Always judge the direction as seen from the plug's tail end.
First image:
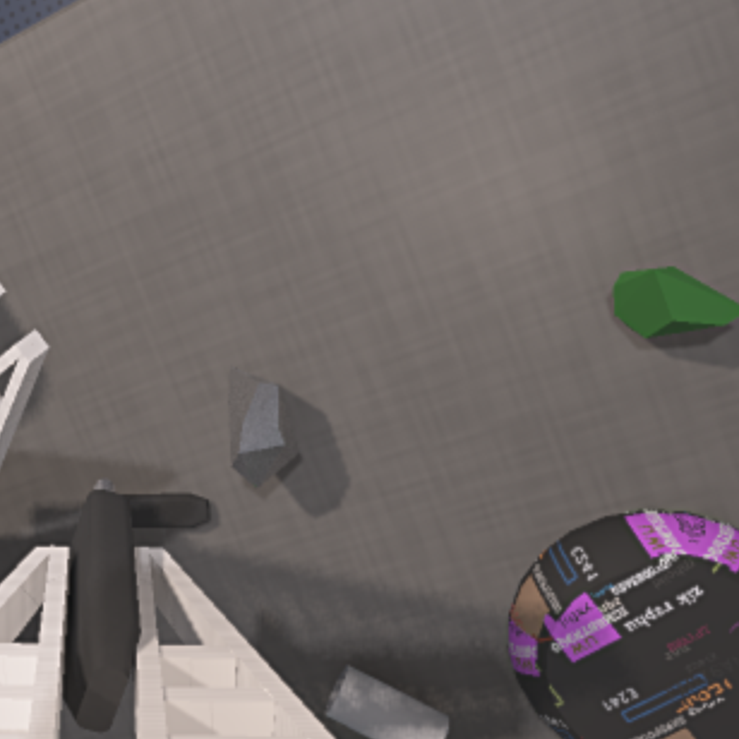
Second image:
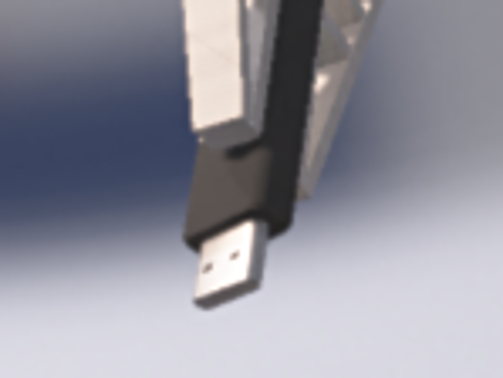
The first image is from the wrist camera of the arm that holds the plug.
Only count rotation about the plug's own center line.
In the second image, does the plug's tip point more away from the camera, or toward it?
Toward
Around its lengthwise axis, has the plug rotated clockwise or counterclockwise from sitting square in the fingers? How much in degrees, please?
Clockwise, 16.6 degrees
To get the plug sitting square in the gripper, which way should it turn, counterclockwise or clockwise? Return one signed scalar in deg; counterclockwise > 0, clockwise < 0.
16.6
